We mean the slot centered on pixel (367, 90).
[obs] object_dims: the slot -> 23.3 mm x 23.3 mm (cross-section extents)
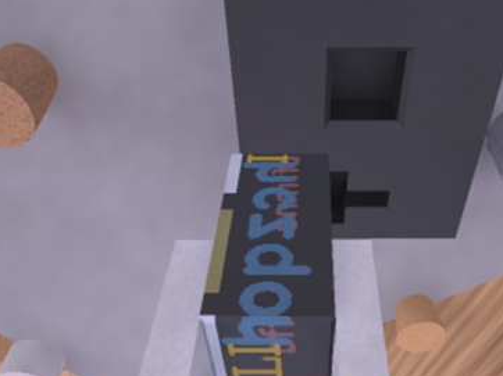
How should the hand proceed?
Shift the held piece 2.56 cm to the right and 0.73 cm further from the camera. Then slide it straight in.

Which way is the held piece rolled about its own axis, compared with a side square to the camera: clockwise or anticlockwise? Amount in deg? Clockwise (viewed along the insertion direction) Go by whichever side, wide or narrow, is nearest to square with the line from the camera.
5 deg anticlockwise
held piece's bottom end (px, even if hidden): (281, 191)
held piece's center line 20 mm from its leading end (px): (277, 250)
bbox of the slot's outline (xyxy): [330, 53, 408, 123]
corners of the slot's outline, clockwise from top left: (333, 53), (408, 54), (397, 123), (330, 123)
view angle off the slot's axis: 26 deg
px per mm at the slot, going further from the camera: 3.0
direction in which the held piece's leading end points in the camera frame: [0.01, -0.73, 0.68]
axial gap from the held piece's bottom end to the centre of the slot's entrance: 6.12 cm
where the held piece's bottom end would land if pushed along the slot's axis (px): (286, 78)
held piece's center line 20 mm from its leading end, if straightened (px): (279, 249)
